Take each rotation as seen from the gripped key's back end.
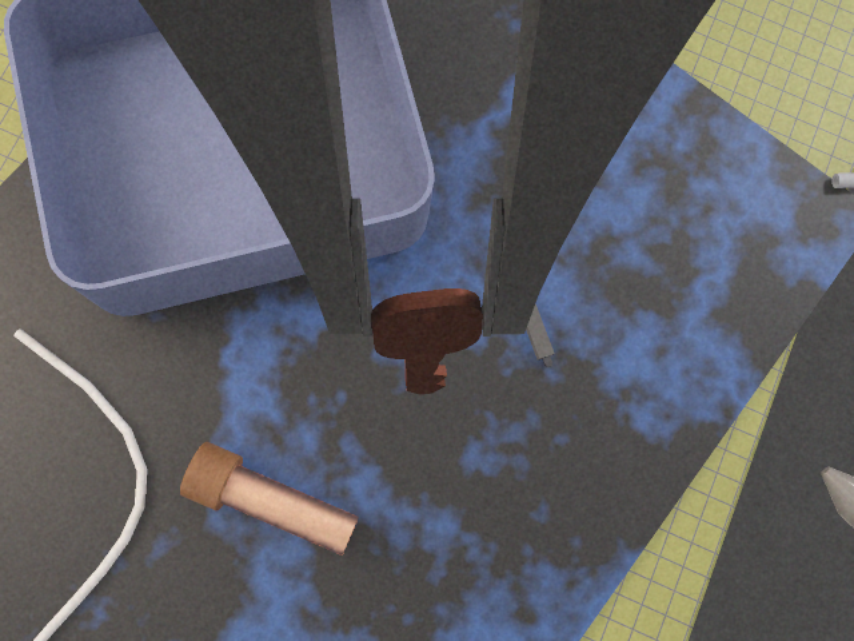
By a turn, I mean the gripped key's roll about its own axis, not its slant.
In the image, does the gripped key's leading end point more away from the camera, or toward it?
away
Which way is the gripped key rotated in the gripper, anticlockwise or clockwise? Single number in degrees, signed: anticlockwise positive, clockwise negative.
8
